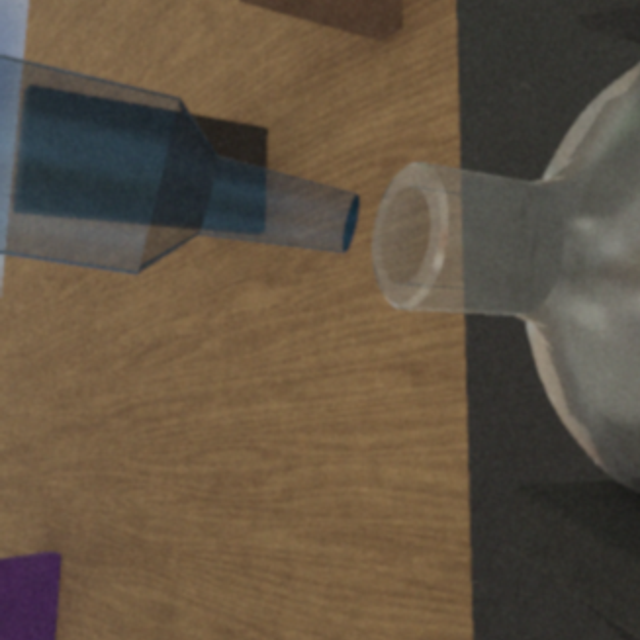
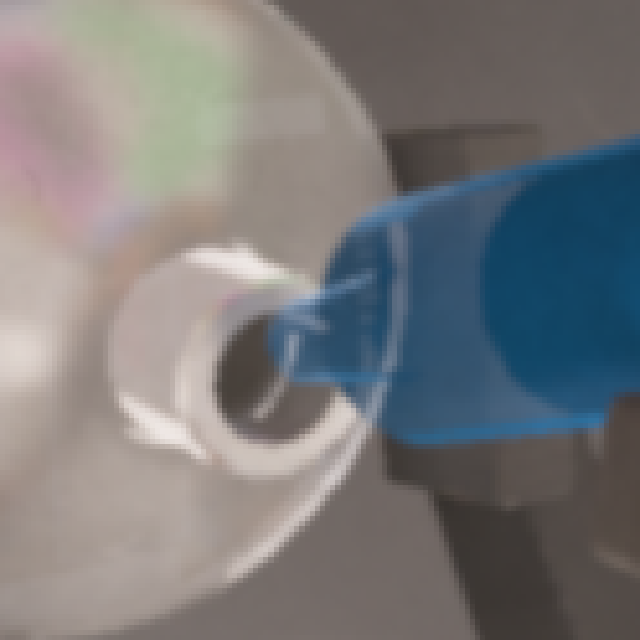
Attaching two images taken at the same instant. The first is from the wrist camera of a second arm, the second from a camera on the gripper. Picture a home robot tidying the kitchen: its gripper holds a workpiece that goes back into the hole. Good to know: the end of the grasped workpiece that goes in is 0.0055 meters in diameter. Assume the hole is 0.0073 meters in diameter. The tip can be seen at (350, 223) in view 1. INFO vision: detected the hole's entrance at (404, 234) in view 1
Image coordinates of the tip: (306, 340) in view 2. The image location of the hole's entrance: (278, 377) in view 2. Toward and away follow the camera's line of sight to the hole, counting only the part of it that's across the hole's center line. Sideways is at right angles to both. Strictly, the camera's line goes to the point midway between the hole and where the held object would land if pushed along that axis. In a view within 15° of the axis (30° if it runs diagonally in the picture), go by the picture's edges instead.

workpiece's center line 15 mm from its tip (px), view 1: (118, 177)
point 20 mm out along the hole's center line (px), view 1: (91, 198)
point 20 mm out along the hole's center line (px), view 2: (455, 453)
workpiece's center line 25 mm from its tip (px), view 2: (573, 292)
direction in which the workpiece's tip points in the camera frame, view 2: [-0.64, 0.18, 0.74]
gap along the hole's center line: 3.1 mm
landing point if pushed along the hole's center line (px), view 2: (282, 331)
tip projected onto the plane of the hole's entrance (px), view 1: (389, 227)

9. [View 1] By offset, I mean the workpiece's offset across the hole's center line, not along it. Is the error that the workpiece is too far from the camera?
Yes

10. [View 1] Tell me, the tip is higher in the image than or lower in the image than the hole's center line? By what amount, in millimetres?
higher, 0.4 mm

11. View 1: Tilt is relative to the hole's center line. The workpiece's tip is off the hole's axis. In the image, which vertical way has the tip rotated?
Down

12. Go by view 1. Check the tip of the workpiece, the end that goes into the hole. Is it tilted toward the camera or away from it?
Toward the camera
